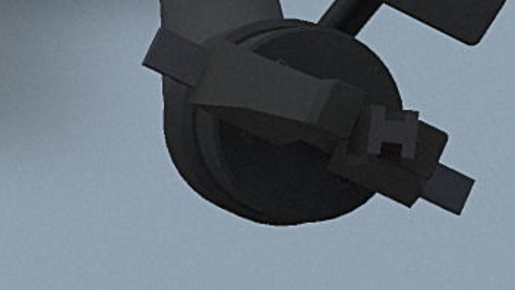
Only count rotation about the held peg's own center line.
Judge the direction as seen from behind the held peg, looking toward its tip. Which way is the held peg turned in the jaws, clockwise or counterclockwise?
clockwise
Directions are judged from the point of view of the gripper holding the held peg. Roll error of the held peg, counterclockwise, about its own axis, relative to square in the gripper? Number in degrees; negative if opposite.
-18
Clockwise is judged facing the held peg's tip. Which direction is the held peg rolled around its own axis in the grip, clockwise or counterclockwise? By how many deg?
counterclockwise, 18 deg
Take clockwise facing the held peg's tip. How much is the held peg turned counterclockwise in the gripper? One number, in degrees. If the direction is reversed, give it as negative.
+18
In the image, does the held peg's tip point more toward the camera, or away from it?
toward
